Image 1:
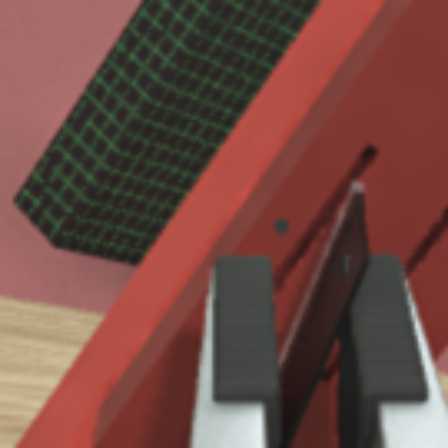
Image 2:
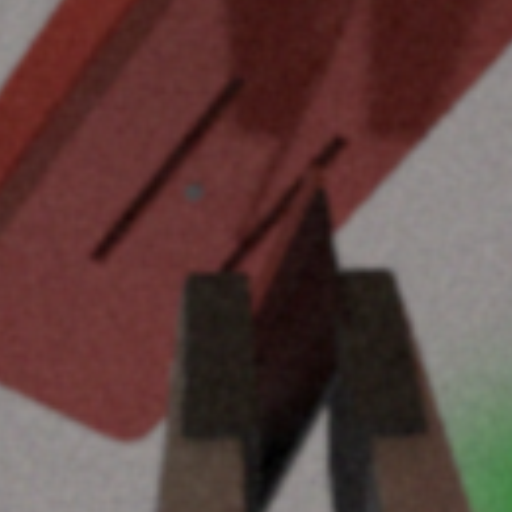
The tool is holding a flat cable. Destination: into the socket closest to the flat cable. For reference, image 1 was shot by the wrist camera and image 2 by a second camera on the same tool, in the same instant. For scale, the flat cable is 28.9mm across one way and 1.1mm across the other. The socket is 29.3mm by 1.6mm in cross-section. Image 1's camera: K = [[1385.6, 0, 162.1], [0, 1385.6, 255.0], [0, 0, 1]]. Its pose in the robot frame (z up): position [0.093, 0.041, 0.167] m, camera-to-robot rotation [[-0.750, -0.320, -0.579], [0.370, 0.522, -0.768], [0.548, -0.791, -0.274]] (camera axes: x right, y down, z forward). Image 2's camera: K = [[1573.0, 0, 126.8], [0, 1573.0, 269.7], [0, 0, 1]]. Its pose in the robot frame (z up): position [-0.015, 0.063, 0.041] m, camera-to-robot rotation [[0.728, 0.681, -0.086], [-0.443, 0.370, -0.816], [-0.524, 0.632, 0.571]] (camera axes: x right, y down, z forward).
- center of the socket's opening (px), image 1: [306, 241]
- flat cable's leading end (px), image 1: [313, 289]
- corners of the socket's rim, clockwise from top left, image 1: [369, 144], [379, 151], [246, 334], [236, 328]
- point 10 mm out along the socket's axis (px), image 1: [314, 268]
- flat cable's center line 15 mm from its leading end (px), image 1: [313, 337]
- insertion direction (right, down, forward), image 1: [0.00, -0.33, 0.94]
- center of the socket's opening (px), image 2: [263, 228]
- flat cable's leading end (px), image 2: [264, 273]
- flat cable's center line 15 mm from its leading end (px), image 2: [278, 370]
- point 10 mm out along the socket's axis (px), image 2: [262, 286]
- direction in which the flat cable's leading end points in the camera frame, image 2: [-0.02, -0.63, 0.78]
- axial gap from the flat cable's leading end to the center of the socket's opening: 11 mm
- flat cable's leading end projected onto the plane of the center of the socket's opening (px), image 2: [265, 211]
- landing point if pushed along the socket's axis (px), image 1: [304, 259]

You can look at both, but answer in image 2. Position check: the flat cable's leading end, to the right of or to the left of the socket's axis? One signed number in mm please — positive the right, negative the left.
0

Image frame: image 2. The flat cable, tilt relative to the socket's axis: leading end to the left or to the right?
left

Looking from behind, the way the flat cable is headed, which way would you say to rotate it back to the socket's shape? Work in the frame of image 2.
Clockwise.

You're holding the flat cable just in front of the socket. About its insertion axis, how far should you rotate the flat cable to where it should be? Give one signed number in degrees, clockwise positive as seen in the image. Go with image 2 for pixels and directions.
+14°

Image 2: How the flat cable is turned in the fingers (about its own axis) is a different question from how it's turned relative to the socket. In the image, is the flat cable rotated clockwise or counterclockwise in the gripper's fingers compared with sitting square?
clockwise

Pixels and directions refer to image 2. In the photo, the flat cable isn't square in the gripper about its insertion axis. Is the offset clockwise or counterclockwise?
Clockwise

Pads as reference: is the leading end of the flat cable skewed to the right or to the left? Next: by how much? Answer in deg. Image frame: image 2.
3 deg left

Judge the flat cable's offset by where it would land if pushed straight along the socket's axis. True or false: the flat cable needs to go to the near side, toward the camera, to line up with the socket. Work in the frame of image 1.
True
